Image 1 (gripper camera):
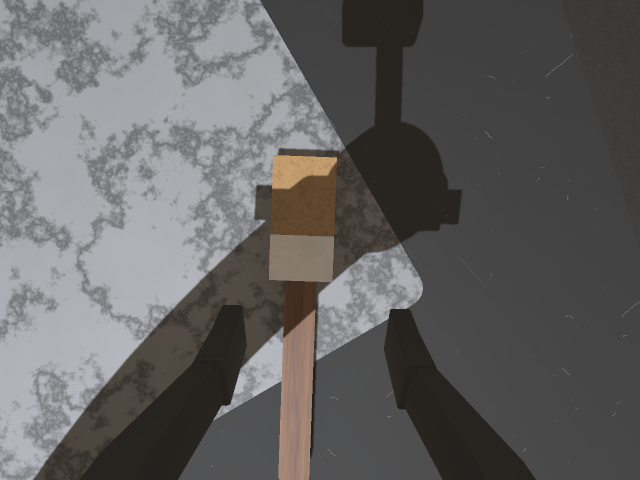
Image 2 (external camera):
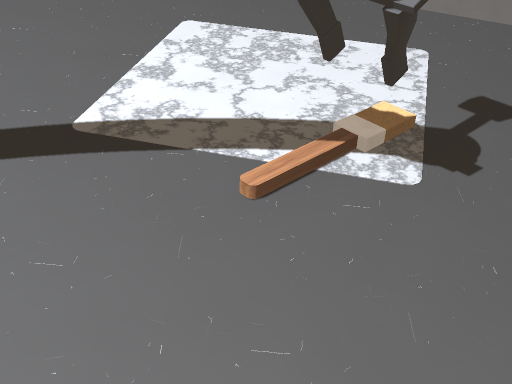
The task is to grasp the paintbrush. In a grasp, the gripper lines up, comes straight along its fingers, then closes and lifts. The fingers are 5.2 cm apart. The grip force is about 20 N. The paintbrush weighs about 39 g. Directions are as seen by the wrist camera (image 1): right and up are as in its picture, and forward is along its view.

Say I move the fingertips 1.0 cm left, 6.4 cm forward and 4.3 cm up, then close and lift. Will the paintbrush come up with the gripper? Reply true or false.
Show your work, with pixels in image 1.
Open fingertips: (255, 220) and (346, 222)
Their height above the table: 1.1 cm
Way in: clear.
The fingers overlap it by 0.6 cm from their tips.
Width at the pads: 3.5 cm
Once gripped, the pads press on it head-on.
Weight: about 39 g
Center of mass: (300, 294)
The pads can hold that.
Answer: true
